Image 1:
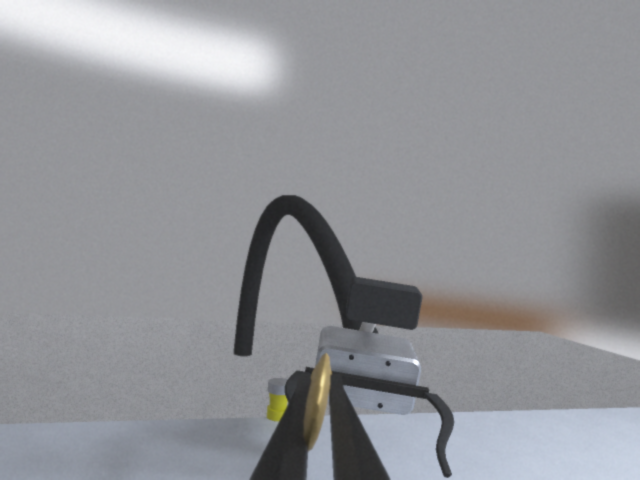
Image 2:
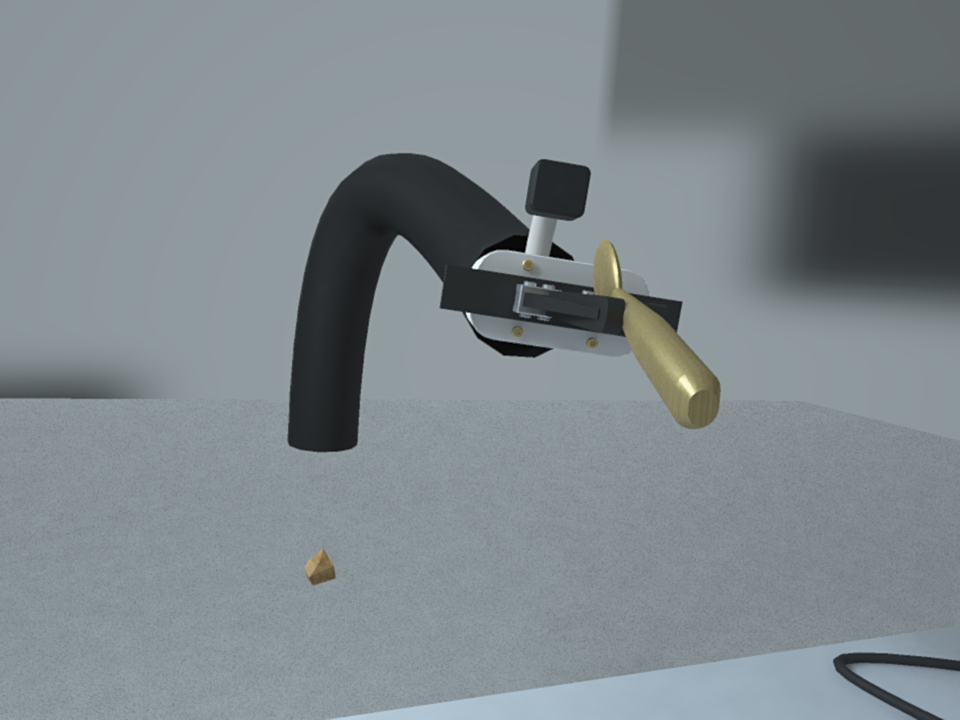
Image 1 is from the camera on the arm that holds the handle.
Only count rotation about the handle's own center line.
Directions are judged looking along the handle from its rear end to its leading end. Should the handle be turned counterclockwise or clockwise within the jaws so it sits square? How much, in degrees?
Counterclockwise, 11 degrees
